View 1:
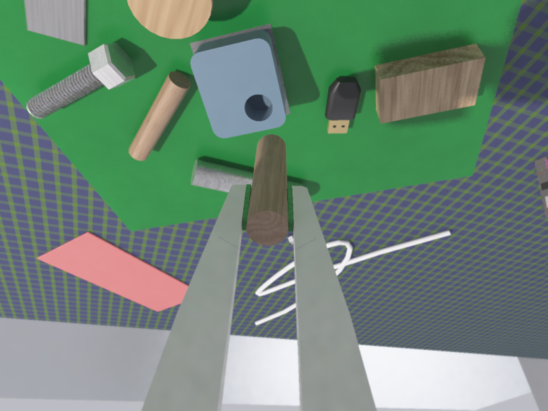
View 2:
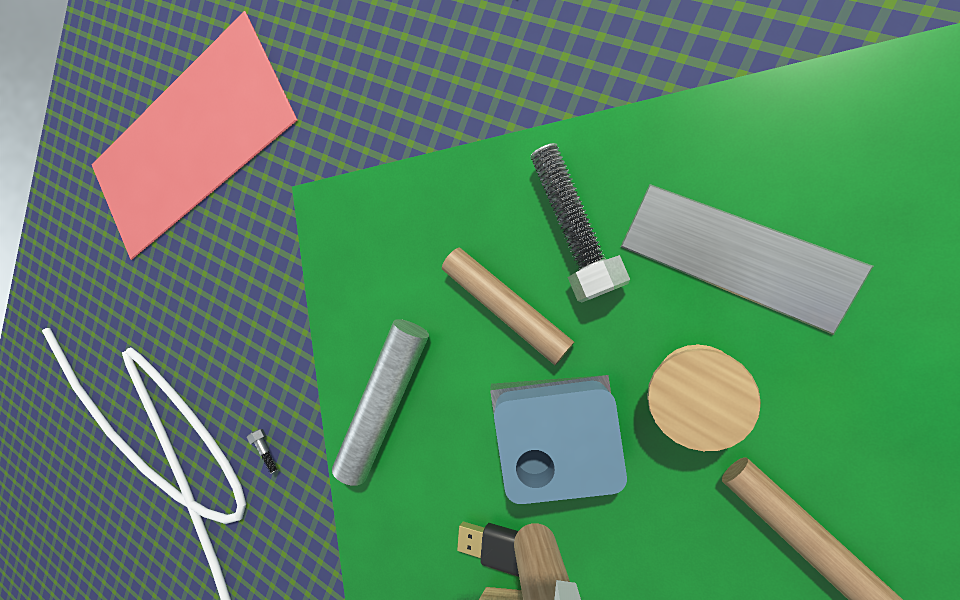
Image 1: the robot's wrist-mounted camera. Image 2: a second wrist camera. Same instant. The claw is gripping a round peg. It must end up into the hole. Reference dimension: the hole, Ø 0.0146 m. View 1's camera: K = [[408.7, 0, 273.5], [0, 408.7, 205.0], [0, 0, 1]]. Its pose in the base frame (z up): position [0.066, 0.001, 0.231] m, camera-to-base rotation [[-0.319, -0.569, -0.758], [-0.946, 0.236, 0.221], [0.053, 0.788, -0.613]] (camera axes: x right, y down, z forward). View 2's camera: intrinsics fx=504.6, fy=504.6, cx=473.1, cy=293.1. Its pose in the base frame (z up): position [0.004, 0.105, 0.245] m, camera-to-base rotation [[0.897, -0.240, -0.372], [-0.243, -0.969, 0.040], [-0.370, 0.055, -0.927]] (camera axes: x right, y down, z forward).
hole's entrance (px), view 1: (258, 108)
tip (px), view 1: (271, 148)
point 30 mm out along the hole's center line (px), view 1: (255, 133)
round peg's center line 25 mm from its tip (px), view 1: (270, 173)
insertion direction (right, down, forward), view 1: [0.01, -0.58, 0.81]
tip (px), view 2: (534, 544)
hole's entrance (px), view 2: (535, 468)
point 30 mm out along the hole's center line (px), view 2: (538, 502)
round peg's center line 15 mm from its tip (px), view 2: (542, 573)
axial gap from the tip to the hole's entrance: 42 mm
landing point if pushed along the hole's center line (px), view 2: (531, 488)
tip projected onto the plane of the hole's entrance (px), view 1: (272, 109)
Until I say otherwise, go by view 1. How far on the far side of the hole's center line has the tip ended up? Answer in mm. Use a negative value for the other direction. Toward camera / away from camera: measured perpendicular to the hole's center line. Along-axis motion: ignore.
0
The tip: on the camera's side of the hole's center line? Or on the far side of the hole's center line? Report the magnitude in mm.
0 mm
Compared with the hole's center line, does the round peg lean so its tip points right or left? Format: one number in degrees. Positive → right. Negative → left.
0.6
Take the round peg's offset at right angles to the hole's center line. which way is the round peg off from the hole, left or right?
right
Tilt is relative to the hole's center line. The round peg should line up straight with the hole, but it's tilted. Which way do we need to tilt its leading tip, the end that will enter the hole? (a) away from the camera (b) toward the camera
b
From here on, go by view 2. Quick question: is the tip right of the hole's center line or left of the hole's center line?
left
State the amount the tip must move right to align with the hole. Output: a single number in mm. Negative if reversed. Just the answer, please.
2
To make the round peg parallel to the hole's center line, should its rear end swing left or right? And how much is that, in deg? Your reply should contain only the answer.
5.5 deg left
